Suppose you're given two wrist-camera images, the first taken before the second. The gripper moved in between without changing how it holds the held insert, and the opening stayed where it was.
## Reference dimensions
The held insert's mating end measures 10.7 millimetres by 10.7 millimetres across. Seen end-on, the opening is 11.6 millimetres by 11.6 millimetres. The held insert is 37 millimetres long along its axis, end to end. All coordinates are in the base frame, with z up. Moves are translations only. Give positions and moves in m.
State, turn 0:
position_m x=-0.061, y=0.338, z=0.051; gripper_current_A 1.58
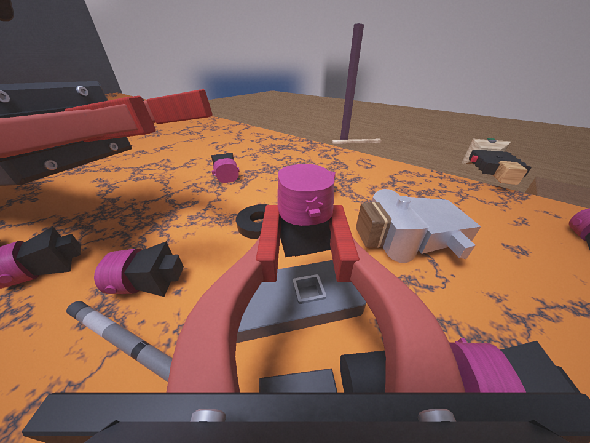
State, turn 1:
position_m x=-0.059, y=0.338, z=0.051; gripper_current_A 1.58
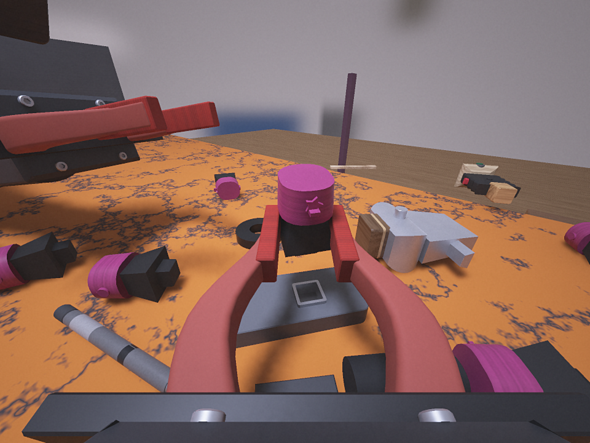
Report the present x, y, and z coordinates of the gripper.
x=-0.059, y=0.338, z=0.051

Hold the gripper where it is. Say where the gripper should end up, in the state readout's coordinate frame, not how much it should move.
x=-0.059, y=0.338, z=0.051

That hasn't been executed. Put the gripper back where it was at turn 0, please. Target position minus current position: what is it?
x=-0.002, y=0.000, z=0.000
